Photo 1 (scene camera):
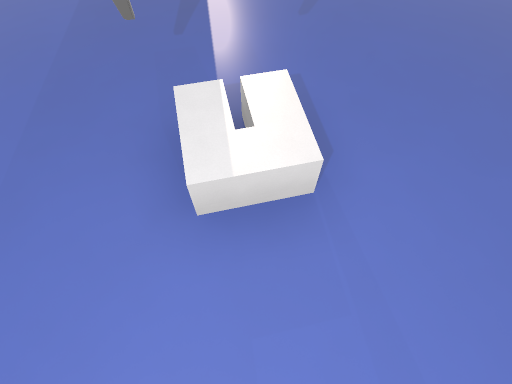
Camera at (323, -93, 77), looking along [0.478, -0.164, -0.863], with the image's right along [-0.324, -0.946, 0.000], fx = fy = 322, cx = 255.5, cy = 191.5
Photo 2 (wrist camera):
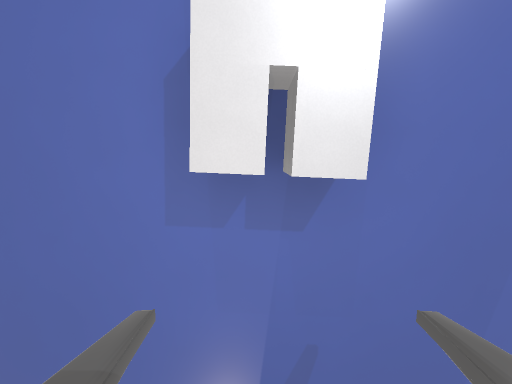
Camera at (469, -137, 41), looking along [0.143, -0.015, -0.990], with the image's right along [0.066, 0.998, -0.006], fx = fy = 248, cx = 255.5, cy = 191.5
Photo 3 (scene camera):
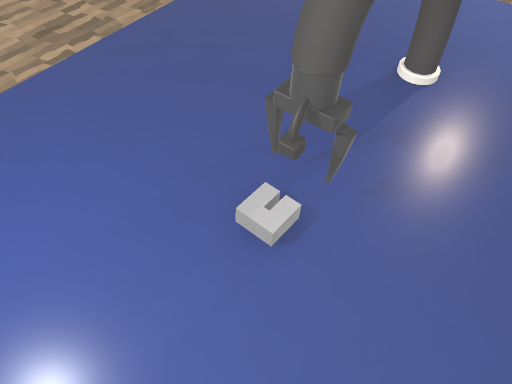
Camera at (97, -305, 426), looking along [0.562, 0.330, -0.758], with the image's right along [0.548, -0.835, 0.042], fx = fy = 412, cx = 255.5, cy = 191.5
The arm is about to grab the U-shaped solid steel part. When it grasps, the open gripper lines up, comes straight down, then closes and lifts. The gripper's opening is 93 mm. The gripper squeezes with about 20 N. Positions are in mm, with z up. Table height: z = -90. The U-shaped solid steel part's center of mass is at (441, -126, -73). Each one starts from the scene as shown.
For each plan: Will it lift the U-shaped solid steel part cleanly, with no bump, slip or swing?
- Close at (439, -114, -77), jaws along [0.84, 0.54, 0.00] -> No.
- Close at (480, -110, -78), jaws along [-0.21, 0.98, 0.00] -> No.
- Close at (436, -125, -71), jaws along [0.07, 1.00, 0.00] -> Yes.
